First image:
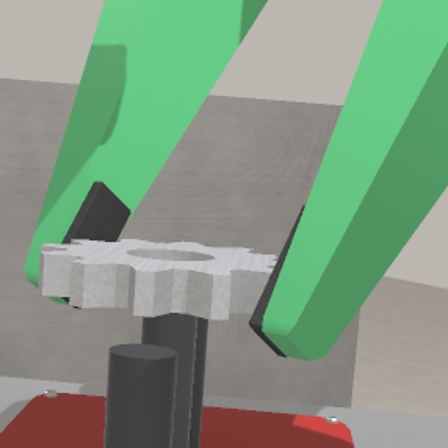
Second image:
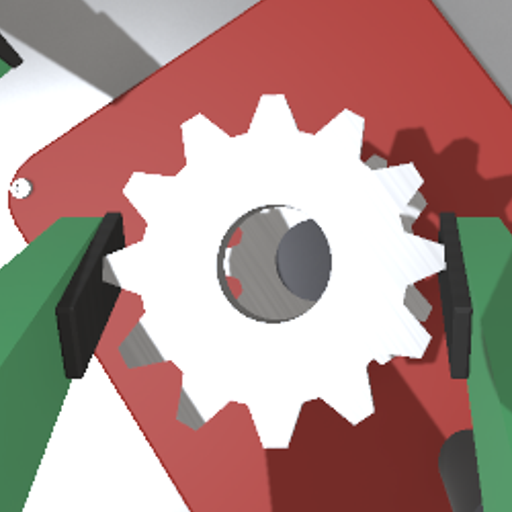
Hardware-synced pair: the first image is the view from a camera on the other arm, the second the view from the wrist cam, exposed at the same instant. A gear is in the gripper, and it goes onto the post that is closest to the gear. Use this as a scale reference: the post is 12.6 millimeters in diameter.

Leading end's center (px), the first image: (167, 294)
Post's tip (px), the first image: (143, 351)
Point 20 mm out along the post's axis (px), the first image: (150, 241)
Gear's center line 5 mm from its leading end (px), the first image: (169, 266)
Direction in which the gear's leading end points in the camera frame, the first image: [-0.06, 0.99, 0.16]
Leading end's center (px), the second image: (279, 262)
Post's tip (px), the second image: (315, 259)
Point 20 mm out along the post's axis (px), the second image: (307, 259)
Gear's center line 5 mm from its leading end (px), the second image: (275, 262)
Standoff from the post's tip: 11.1 mm
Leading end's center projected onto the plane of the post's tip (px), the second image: (286, 262)
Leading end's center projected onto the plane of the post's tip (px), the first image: (163, 355)
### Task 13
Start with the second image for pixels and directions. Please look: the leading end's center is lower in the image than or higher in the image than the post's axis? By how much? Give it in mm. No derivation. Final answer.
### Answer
0.4 mm lower
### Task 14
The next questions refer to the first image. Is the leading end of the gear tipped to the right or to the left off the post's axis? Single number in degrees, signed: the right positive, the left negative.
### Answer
0
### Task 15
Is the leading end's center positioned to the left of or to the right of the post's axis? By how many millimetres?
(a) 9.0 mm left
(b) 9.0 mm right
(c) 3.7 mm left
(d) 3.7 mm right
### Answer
d
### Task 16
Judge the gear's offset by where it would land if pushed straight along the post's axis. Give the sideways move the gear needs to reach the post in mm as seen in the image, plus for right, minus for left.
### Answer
-3.7 mm
